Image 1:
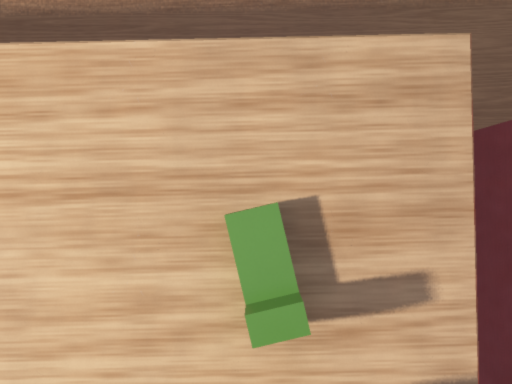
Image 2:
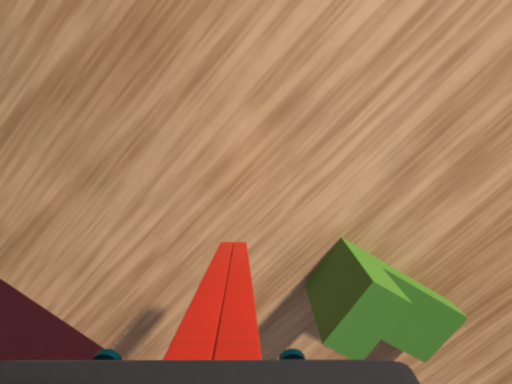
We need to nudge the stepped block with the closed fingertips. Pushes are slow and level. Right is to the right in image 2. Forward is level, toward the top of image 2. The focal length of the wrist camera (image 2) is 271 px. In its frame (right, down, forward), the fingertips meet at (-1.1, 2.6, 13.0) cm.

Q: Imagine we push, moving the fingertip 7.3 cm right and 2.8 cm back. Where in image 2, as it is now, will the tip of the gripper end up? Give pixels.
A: (378, 296)

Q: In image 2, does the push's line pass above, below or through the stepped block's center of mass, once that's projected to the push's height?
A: Above it

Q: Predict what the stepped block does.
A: It slides, and turns clockwise by about 10° (seen from above).

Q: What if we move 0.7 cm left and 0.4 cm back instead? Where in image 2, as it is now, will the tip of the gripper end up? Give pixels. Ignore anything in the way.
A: (219, 253)

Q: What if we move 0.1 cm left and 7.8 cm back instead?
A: (235, 374)

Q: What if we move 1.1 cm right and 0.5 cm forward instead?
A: (257, 236)
